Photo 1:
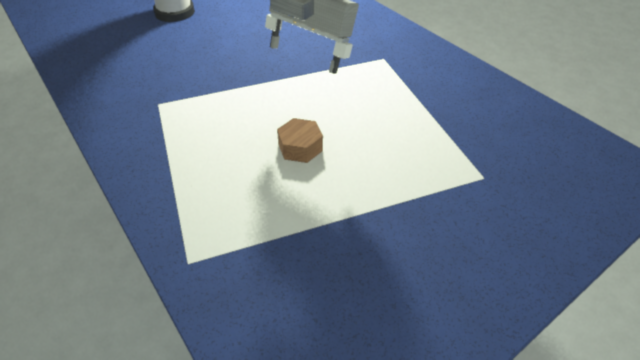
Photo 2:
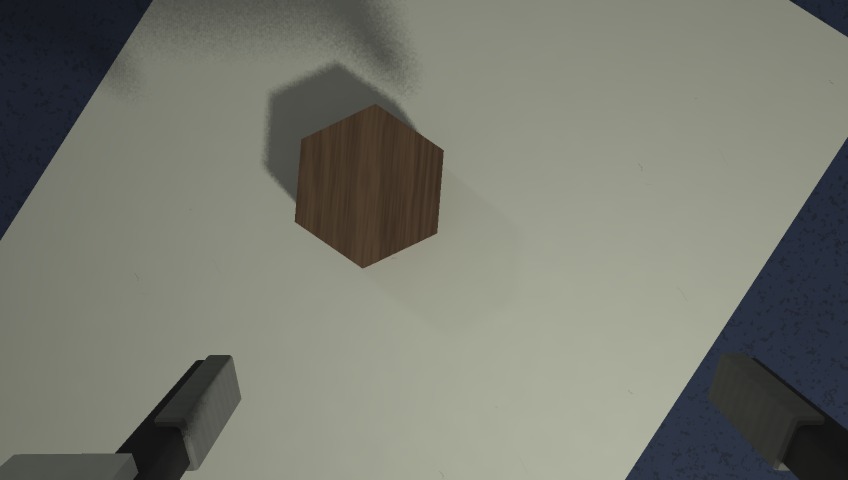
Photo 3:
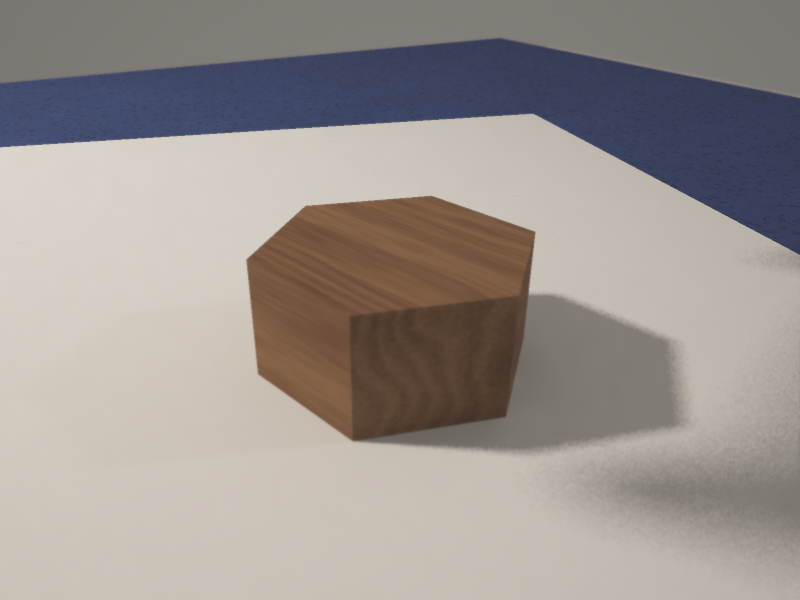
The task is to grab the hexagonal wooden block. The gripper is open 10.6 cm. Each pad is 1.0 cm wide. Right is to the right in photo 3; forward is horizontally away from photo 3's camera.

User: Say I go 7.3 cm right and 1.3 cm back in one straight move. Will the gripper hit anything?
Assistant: No
